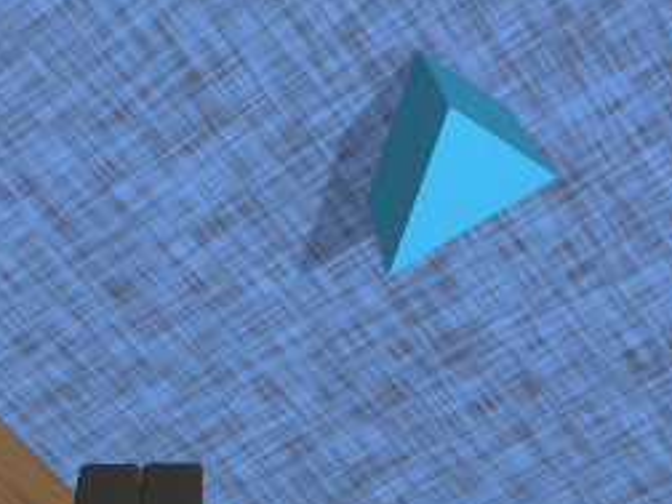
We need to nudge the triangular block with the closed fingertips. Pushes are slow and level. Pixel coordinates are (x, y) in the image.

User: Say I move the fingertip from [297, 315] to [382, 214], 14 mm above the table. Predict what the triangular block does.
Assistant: It slides along with almost no turn.
